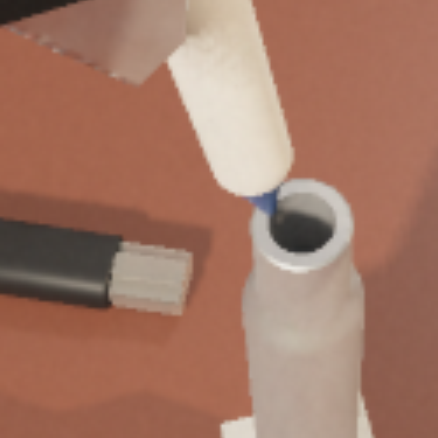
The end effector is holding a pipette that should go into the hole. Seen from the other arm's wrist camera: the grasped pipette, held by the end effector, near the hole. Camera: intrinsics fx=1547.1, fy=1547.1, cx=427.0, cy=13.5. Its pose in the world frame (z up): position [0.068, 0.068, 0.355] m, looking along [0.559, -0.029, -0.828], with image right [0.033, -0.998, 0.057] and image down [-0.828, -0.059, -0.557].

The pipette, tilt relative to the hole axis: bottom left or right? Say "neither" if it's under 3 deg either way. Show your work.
Bottom at (269, 209)
30 mm back along its center line: (233, 104)
If it were straight, that would be at (261, 72)
The difference has a component of 28.6 px left
At about 10.23 px/mm, that's 28.6 / 10.23 = 2.8 mm
Its top leans asin(2.8 / 30) = 5° that way, so its bottom points right
Answer: Right
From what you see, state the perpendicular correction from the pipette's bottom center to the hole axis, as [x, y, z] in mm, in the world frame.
[1.9, -3.5, 0.0]
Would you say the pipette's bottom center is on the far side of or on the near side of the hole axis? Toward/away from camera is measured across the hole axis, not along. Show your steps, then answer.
Bottom at (269, 209), hole at (302, 222)
Gap along the axis ≈ 6.8 mm
Pushed straight in, it lands at (271, 235)
Its miss has a component of 11.0 px to the near side
Scale that way ≈ 7.61 px/mm
Offset = 11.0 / 7.61 = 1.4 mm
Answer: Near side
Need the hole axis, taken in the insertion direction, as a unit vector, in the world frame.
[0.00, 0.00, -1.00]
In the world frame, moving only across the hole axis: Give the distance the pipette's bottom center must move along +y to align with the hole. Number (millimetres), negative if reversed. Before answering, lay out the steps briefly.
Move right ≈ 3.7 mm, along [0.12, -0.99, 0.00]
Move to the far side ≈ 1.4 mm, along [0.99, 0.12, 0.00]
y: 3.7 × -0.99 + 1.4 × 0.12 = -3.5 mm
Answer: -3.5
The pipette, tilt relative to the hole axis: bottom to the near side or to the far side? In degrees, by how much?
Far side, 7 deg
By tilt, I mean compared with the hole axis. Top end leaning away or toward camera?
toward
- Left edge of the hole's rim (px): (267, 224)
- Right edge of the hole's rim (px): (336, 220)
